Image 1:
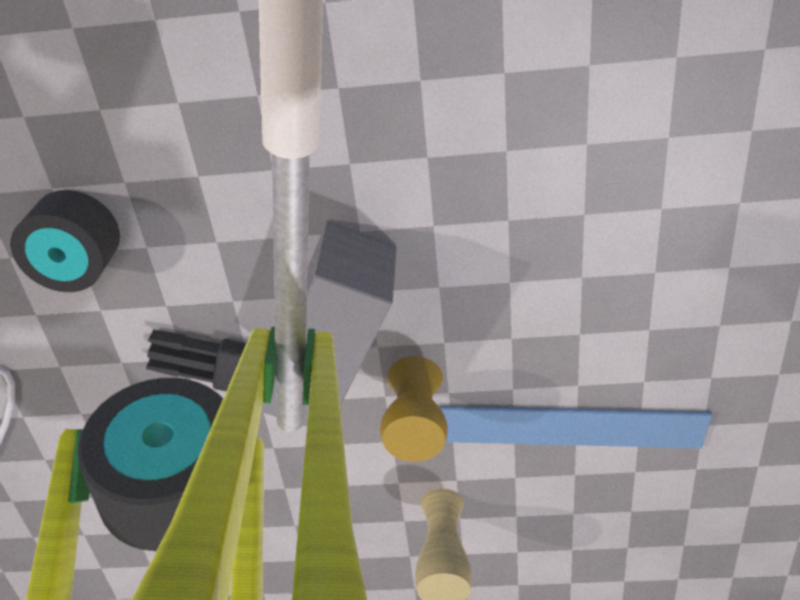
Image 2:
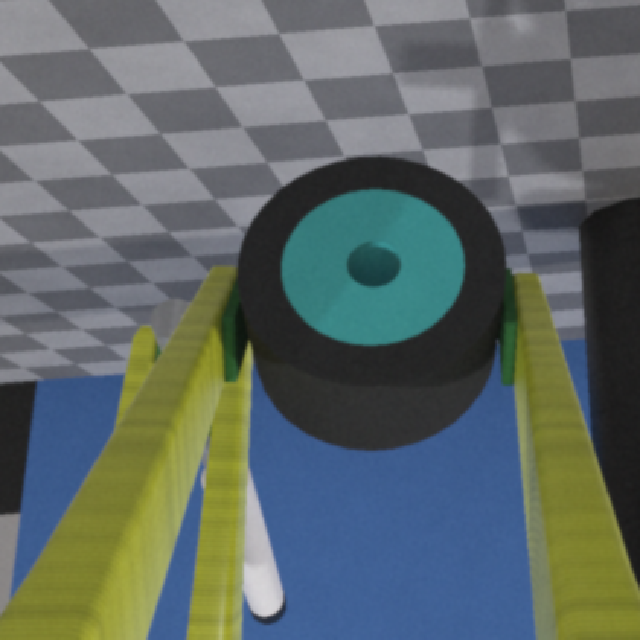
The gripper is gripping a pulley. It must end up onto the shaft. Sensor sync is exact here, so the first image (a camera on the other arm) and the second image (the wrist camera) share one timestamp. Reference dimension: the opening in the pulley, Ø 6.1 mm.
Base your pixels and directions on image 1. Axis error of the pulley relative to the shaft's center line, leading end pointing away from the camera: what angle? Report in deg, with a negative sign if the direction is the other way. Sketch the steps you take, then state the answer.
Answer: Leading end at (157, 434)
10 mm back along its center line: (165, 462)
If it were straight, that would be at (163, 464)
The difference has a component of 1.8 px away from the camera
At about 3.96 px/mm, that's 1.8 / 3.96 = 0.5 mm
Its rear end leans asin(0.5 / 10) = 3° that way, so its leading end points towards the camera
Final answer: -3
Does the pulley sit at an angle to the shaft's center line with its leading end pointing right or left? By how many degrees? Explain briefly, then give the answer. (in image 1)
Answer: Leading end at (157, 434)
10 mm back along its center line: (165, 462)
If it were straight, that would be at (163, 464)
The difference has a component of 1.9 px right
At about 5.06 px/mm, that's 1.9 / 5.06 = 0.4 mm
Its rear end leans asin(0.4 / 10) = 2° that way, so its leading end points left
Final answer: 2 deg left
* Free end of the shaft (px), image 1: (290, 420)
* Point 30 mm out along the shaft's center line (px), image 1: (290, 504)
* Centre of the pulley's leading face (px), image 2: (377, 339)
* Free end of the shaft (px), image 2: (173, 318)
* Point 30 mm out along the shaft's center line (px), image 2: (133, 197)
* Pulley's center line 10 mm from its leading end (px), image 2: (375, 301)
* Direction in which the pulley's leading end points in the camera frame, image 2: [-0.12, 0.57, 0.81]
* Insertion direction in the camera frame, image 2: [-0.15, 0.52, 0.84]
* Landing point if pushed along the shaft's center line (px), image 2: (377, 347)
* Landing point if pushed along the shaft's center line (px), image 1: (156, 426)
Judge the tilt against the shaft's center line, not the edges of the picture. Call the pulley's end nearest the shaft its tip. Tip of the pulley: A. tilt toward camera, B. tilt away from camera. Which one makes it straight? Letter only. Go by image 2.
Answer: B
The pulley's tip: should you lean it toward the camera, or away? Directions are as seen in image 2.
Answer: away
